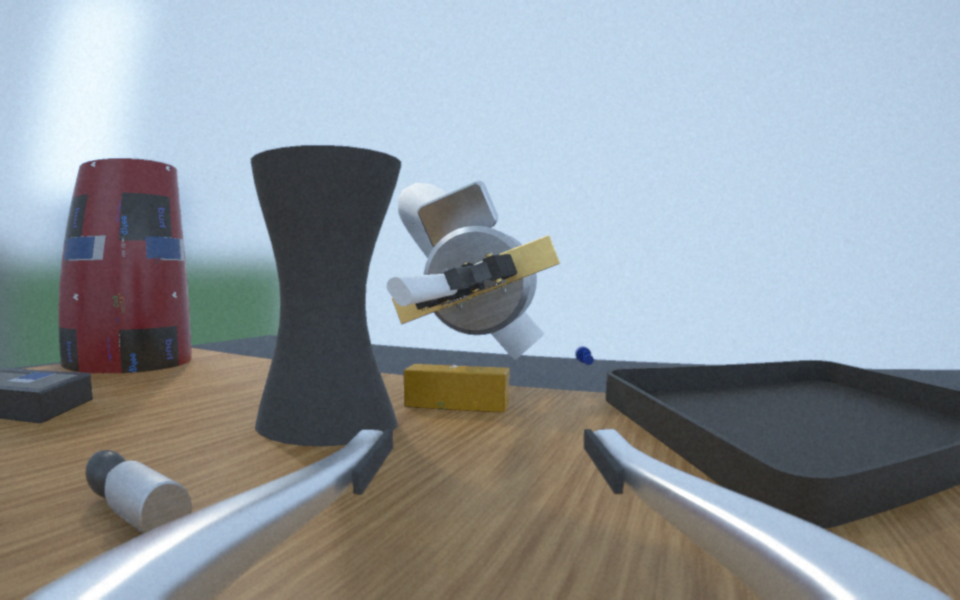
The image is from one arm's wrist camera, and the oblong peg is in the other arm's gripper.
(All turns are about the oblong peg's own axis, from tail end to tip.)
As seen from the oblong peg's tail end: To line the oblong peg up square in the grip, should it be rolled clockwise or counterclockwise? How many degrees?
18 deg counterclockwise

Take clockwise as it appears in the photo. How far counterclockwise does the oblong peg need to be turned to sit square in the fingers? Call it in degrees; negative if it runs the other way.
-18

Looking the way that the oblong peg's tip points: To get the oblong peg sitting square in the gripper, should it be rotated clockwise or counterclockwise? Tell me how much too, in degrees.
18 deg counterclockwise

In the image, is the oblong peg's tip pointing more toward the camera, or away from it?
Toward

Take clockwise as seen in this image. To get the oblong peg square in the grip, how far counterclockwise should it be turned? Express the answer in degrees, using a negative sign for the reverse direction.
-18
